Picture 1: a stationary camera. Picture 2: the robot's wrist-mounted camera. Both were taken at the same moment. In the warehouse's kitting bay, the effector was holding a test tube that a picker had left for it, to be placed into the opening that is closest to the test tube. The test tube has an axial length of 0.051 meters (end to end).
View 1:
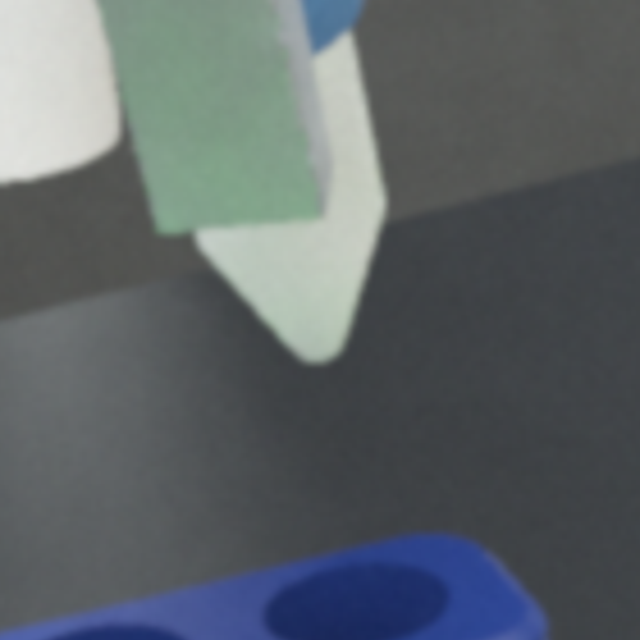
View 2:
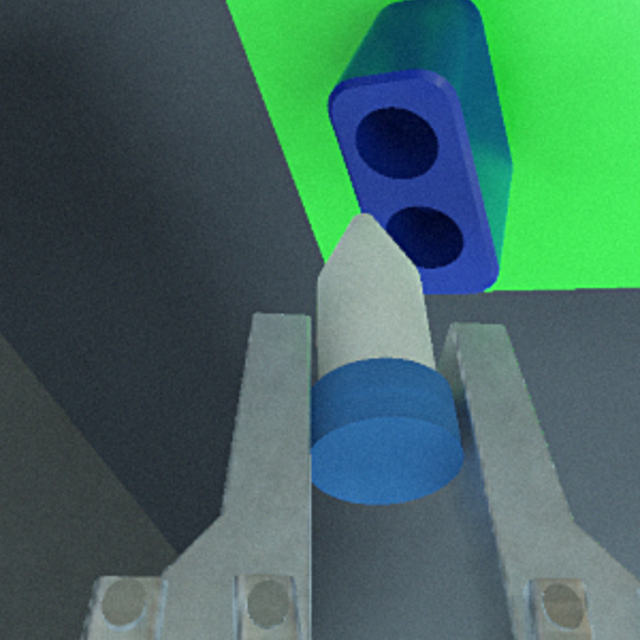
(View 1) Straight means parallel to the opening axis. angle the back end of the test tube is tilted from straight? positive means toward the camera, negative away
+18°

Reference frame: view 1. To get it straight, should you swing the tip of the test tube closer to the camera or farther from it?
closer

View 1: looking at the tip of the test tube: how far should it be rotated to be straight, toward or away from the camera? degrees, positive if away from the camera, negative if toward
-18°

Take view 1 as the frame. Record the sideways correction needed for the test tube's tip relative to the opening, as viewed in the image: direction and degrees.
Left, 4°
